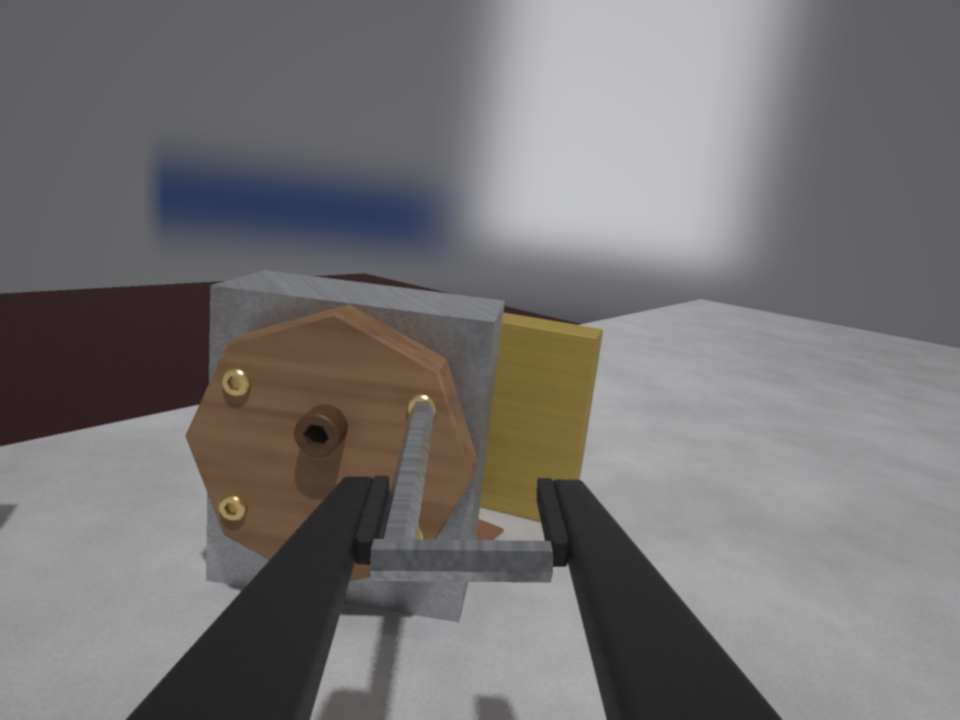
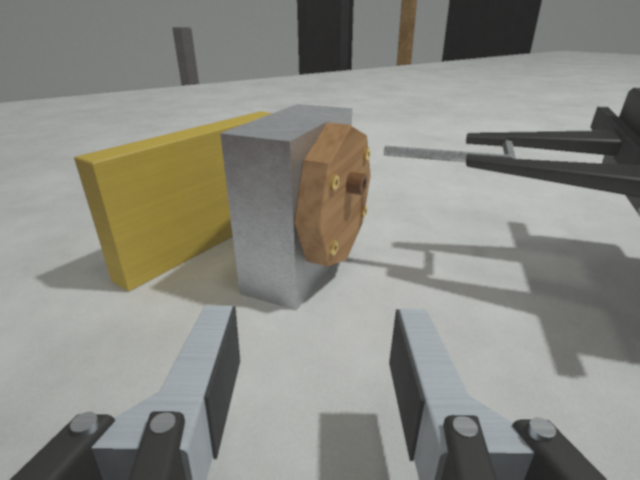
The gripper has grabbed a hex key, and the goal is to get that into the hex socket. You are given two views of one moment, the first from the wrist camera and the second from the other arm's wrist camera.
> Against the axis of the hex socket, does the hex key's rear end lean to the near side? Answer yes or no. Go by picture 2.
no

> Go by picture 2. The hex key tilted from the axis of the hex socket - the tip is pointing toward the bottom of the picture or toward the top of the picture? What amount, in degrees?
2.2° down

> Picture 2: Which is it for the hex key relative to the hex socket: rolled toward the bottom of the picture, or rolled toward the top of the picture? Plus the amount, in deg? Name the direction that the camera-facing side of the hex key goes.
5.0° down
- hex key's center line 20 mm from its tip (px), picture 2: (426, 154)
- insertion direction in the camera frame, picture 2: [-0.91, -0.19, 0.36]
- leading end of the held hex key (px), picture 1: (422, 411)

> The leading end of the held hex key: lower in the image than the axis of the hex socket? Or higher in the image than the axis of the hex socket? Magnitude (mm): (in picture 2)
16 mm higher

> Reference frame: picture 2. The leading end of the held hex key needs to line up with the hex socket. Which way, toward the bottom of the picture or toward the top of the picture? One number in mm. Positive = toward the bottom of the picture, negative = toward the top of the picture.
16
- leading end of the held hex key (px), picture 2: (384, 150)
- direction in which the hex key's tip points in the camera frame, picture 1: [-0.02, -0.25, 0.97]
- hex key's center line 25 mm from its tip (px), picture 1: (412, 459)
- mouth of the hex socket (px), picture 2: (364, 184)

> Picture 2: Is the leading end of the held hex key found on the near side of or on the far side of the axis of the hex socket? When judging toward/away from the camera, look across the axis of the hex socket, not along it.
far side

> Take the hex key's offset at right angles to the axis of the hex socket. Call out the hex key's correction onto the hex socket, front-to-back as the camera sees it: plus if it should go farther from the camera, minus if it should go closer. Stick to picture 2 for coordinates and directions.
-18 mm
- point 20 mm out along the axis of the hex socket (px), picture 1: (279, 473)
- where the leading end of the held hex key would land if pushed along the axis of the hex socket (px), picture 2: (380, 150)
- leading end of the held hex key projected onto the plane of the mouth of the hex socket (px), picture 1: (424, 408)
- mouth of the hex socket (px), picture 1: (315, 436)
